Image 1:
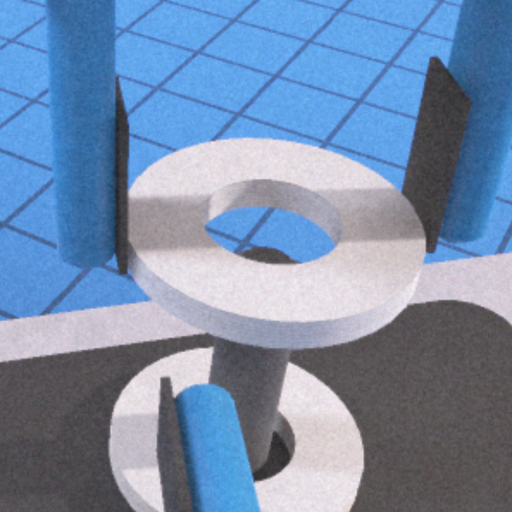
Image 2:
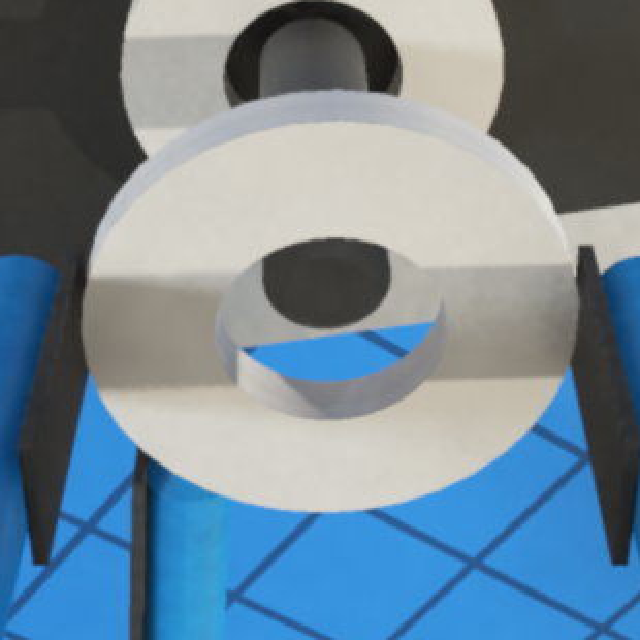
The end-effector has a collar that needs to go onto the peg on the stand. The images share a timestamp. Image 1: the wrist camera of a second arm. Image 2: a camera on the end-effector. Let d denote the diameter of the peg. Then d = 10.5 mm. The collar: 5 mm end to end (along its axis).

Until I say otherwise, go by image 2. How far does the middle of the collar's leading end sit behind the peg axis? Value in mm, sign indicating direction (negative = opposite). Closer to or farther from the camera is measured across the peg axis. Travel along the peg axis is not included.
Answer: -1.1
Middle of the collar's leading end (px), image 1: [267, 247]
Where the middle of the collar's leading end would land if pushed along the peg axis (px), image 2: [328, 281]
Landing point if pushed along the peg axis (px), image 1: [265, 258]
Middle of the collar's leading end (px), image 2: [329, 294]
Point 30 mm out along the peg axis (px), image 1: [304, 57]
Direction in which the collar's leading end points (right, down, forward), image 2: [-0.04, -0.50, 0.87]
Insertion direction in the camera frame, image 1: [-0.01, 0.77, 0.64]
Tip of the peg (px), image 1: [266, 263]
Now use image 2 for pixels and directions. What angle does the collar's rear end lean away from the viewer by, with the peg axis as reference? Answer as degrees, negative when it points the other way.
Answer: 0
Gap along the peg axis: 1.7 mm
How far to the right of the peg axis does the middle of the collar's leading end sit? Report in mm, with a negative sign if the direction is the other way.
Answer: 0.1
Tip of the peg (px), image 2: [327, 292]
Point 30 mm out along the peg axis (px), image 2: [348, 589]
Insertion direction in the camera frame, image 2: [-0.04, -0.50, 0.87]
